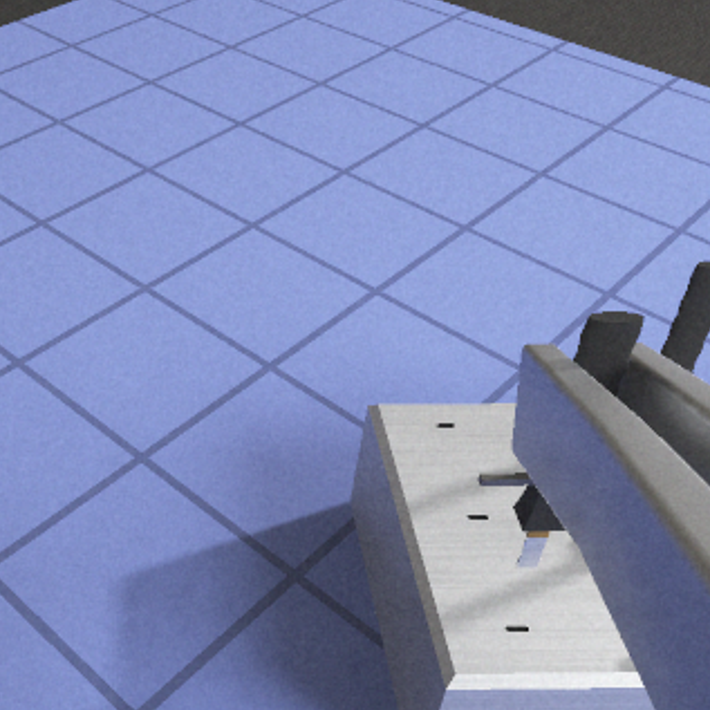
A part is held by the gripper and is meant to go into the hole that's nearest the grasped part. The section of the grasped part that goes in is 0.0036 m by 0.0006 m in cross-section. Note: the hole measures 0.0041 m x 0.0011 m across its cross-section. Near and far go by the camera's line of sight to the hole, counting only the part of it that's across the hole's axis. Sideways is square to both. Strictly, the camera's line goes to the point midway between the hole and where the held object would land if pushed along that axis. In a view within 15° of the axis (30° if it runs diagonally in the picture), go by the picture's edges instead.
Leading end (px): [526, 566]
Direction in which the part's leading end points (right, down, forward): [0.00, 0.80, 0.61]
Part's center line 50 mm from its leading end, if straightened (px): [605, 342]
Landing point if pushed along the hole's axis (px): [507, 618]
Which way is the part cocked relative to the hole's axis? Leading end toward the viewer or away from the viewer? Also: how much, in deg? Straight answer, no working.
Away, 0.3°
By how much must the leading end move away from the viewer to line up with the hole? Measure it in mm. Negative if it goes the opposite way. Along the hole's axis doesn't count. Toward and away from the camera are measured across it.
-1
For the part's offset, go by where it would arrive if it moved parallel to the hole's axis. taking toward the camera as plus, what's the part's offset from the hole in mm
-1 mm
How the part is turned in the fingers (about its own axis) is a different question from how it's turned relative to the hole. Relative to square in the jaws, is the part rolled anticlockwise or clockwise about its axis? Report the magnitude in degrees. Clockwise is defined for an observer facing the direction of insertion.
Hard to tell from this view: probably between 5.0° clockwise and 28.0° anticlockwise. I'd look again from closer, or from another side.
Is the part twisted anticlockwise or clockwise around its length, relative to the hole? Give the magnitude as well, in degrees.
Can't tell exactly from this view: somewhere between 9.0° clockwise and 24.0° anticlockwise. A closer look or another angle would help.
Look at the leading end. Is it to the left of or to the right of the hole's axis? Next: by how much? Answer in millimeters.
Left, 2 mm
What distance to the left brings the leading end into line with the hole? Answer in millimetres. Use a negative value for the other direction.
-2
